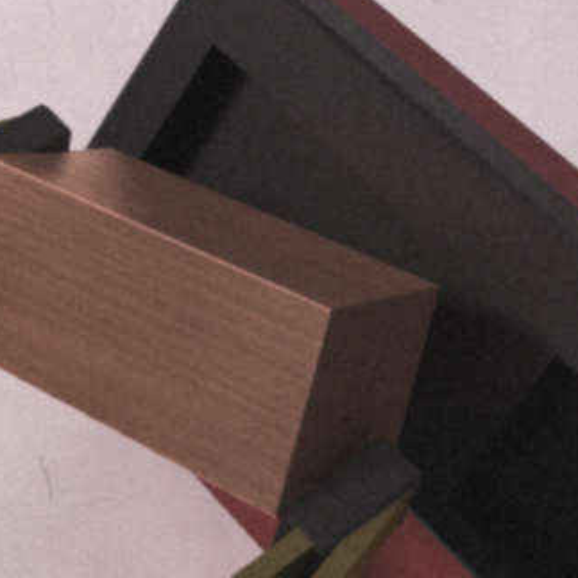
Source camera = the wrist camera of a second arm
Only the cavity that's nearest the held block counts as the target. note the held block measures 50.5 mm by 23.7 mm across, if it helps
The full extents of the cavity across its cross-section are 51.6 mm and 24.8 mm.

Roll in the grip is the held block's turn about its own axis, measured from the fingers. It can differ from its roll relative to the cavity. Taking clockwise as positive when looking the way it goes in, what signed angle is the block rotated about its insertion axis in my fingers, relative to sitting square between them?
-20°
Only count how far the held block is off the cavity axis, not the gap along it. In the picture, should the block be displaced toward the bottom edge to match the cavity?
No
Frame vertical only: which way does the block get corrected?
Toward the top
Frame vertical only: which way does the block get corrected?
Toward the top
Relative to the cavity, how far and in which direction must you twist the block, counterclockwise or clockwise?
Twist it 20° clockwise.
